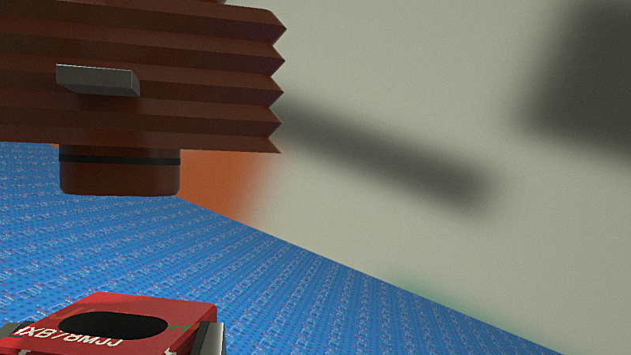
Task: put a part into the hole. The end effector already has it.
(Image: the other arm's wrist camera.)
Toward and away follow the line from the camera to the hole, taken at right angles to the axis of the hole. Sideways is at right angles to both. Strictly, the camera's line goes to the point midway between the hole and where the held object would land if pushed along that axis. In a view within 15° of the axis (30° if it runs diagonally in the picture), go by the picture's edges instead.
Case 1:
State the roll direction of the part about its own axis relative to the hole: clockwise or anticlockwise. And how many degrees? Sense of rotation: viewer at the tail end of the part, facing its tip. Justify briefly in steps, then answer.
Across its tip, its midline runs from x=64, y=191 to x=176, y=194
Matched to the hole, that would run from x=74, y=190 to x=171, y=196
So it's rolled about 23° anticlockwise
Answer: anticlockwise, 23°
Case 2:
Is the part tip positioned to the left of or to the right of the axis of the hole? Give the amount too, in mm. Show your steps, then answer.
Tip at x=122, y=193, hole at x=113, y=324
Gap along the axis ≈ 26.4 mm
Pushed straight in, it lands at x=122, y=325
Its miss has a component of 9.1 px to the right
Scale that way ≈ 5.43 px/mm
Offset = 9.1 / 5.43 = 1.7 mm
Answer: right, 1.7 mm
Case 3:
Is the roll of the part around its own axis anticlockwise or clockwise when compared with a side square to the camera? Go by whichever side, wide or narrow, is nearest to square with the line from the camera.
clockwise
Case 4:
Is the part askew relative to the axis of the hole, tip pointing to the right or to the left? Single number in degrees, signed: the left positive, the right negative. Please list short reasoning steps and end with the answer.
Tip at x=122, y=193
30 mm back along its center line: x=121, y=29
If it were straight, that would be at x=121, y=29
The difference has a component of 0.0 px to the right
At about 5.92 px/mm, that's 0.0 / 5.92 = 0.0 mm
Its tail end leans asin(0.0 / 30) = 0° that way
Answer: 0
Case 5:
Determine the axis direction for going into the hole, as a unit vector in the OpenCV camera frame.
[-0.04, 0.99, 0.13]
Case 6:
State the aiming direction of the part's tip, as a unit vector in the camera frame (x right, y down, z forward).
[-0.04, 0.99, 0.13]
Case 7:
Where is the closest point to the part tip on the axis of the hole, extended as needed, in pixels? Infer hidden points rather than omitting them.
x=112, y=192
